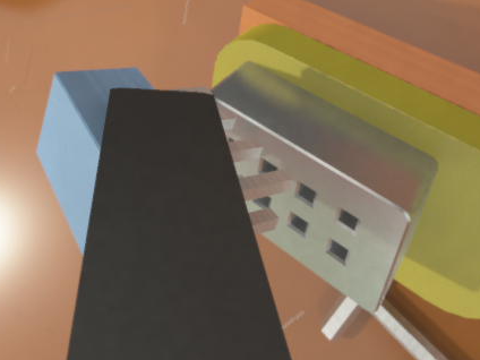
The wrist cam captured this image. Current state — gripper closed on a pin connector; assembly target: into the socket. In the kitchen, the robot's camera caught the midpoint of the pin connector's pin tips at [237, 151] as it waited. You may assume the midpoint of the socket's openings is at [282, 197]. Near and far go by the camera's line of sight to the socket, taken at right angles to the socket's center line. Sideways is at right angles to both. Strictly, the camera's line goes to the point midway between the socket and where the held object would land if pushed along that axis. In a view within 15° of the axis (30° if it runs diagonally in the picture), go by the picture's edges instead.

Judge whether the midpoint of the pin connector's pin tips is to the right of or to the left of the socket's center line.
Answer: left
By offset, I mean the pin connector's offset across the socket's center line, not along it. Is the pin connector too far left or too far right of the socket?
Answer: left
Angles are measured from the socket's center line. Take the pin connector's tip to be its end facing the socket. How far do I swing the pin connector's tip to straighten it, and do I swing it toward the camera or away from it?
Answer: 5°, toward the camera
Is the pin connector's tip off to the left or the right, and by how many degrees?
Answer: The right, 24°
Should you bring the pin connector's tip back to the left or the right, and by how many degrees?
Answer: The left, 24°
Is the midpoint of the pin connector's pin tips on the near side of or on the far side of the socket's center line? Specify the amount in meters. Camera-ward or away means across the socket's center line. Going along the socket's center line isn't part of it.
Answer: 0.0068 m to the near side
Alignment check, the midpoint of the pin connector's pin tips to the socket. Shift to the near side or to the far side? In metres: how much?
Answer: 0.0068 m to the far side
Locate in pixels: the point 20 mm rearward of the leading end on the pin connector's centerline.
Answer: [145, 167]
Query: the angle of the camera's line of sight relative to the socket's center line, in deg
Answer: 49
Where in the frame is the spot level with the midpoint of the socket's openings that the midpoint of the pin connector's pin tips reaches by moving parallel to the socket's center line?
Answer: [254, 134]
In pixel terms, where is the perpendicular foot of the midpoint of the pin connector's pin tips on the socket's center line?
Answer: [266, 217]
